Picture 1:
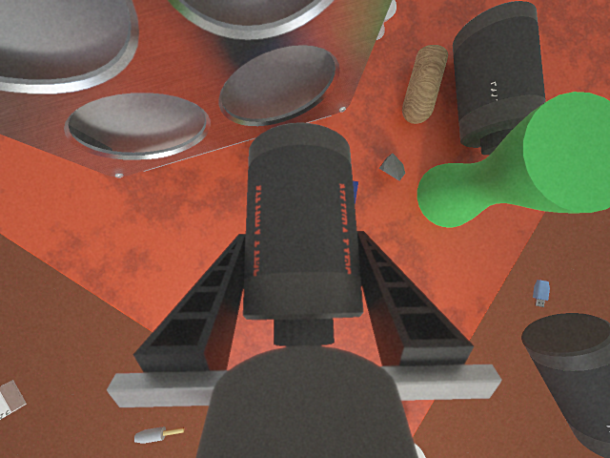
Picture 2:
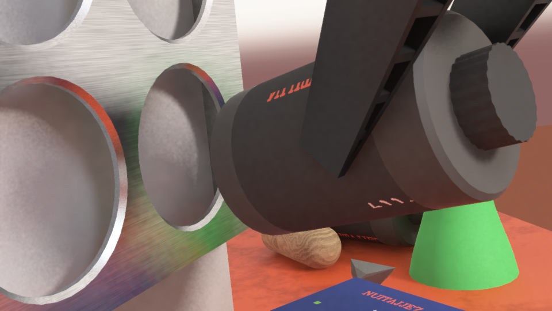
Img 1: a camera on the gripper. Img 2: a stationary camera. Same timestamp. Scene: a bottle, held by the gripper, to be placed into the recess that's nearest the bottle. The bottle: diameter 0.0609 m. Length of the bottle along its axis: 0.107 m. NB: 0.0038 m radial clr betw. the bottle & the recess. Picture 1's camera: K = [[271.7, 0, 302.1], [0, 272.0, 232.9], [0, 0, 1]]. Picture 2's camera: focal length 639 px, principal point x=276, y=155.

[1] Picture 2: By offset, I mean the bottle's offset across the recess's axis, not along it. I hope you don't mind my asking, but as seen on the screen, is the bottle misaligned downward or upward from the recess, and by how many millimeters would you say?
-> Downward, 7.0 mm
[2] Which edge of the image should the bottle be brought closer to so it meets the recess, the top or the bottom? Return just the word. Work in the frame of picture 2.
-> top
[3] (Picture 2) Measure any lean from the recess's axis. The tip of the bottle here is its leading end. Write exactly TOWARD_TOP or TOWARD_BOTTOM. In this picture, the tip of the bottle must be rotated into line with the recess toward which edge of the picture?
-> TOWARD_TOP
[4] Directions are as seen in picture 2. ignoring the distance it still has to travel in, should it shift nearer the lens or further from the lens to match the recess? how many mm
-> nearer the lens, 1.9 mm
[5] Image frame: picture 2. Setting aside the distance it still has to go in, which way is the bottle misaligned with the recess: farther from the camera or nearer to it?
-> Farther
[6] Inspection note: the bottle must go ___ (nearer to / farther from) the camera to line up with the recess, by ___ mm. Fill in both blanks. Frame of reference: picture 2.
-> Nearer to, 1.9 mm
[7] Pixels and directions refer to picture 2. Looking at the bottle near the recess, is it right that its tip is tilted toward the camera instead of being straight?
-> No
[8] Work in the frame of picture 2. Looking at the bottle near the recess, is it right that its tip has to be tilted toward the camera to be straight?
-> Yes
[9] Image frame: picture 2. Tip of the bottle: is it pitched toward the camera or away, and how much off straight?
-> Away, 18.8°
